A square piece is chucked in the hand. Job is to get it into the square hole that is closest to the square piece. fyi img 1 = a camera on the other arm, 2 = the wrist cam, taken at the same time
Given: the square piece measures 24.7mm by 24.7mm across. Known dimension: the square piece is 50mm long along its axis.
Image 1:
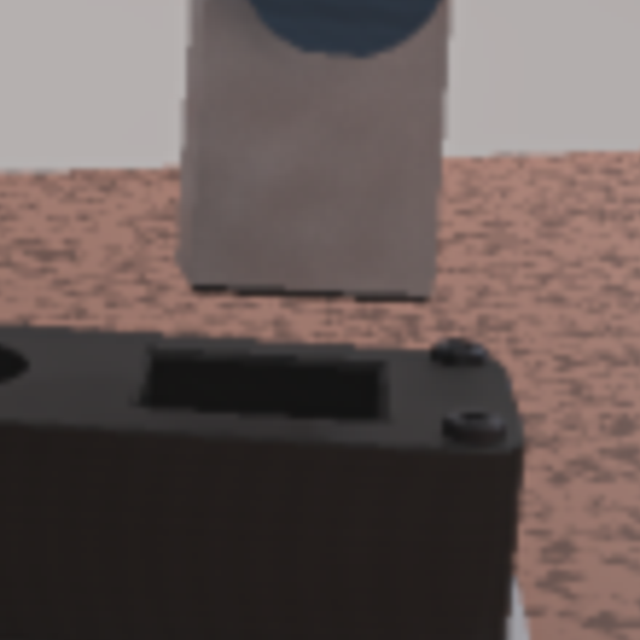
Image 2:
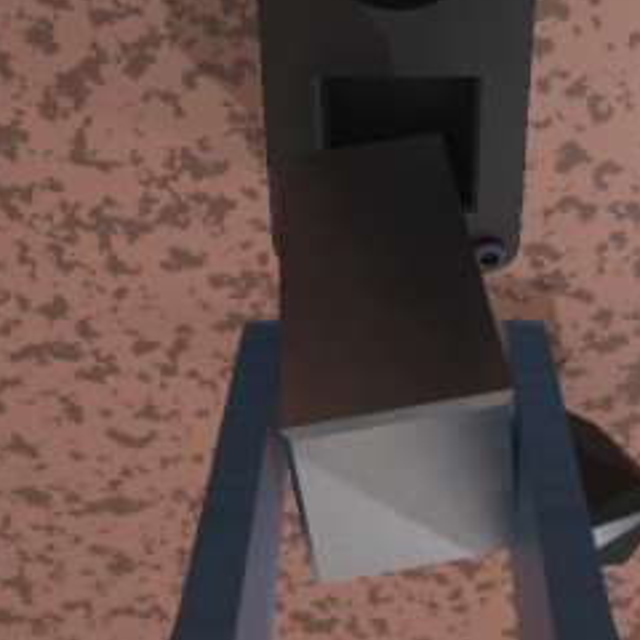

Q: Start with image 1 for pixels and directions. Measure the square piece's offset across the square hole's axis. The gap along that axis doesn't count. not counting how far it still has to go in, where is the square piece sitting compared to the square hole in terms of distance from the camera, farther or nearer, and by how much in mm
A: nearer, 4.6 mm
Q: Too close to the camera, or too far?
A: Too close.
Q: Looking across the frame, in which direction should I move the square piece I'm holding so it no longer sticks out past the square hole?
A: To the left.
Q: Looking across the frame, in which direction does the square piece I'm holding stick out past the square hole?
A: To the right.
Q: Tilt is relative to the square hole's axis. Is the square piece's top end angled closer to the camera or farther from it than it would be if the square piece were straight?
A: It's angled farther from the camera.
